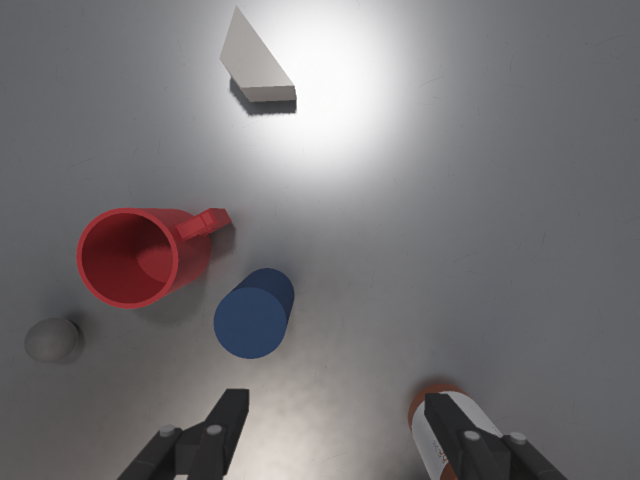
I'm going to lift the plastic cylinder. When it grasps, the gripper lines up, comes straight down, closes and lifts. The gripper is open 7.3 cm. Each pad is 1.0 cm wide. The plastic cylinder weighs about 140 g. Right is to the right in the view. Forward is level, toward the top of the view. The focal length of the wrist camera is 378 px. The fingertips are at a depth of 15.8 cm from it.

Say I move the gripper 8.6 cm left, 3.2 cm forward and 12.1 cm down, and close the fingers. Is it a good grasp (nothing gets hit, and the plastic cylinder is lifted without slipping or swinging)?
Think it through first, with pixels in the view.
Open fingertips: (159, 275) and (260, 277)
Their height above the table: 5.6 cm
Way in: a finger hits the plastic cylinder at (268, 292).
Answer: No

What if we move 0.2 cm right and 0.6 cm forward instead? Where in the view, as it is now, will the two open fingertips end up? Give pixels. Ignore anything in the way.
(253, 386) and (428, 391)

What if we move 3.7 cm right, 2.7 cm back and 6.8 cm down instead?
(332, 386) and (453, 389)
